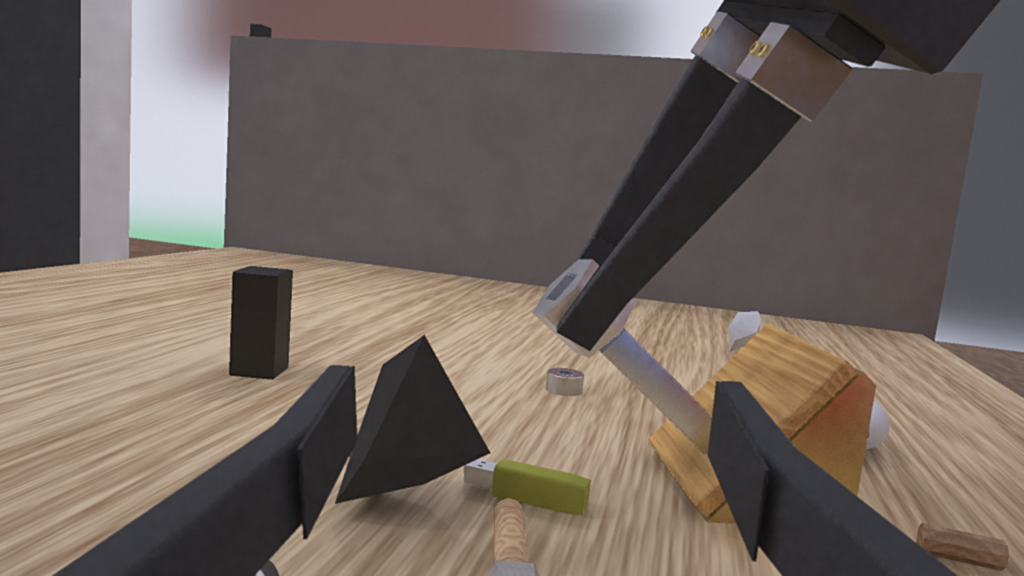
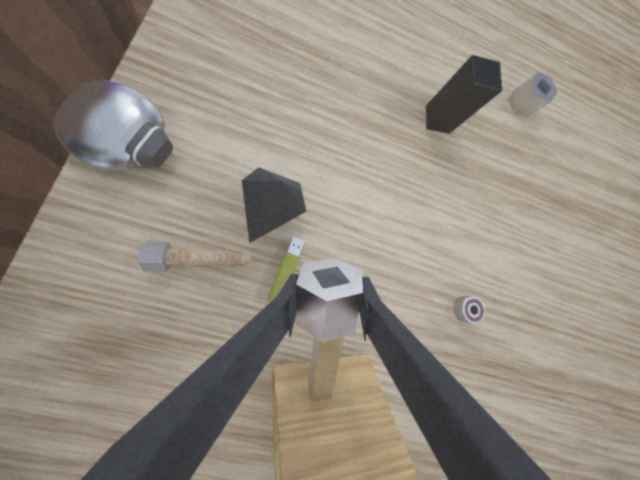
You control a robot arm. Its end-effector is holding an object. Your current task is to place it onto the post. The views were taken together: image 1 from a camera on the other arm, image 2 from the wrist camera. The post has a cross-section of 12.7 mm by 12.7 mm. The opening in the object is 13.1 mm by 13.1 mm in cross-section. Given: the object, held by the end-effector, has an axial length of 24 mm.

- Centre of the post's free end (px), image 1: (610, 337)
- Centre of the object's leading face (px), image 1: (605, 328)
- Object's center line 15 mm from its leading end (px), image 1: (577, 301)
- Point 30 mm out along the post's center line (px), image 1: (555, 283)
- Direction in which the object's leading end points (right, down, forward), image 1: [0.72, 0.67, 0.20]
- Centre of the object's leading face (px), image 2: (326, 316)
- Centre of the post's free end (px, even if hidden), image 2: (331, 321)
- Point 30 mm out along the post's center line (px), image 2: (339, 272)
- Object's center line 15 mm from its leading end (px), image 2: (329, 292)
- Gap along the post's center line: 5 mm
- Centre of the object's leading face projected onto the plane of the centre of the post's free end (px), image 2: (325, 323)
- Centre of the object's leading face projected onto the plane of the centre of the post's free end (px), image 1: (614, 337)
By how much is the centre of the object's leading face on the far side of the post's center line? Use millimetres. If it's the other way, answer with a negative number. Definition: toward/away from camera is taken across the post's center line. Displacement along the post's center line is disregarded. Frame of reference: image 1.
-3
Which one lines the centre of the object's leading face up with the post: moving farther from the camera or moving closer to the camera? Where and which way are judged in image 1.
Farther
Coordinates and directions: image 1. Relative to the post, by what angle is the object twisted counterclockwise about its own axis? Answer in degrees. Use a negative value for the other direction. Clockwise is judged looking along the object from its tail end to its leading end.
11
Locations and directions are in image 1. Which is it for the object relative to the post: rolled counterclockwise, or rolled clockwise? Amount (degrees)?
11 degrees counterclockwise
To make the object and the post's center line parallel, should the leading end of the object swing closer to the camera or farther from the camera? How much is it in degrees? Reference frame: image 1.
2 degrees closer
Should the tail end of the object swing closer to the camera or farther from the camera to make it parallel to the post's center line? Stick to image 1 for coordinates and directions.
Farther
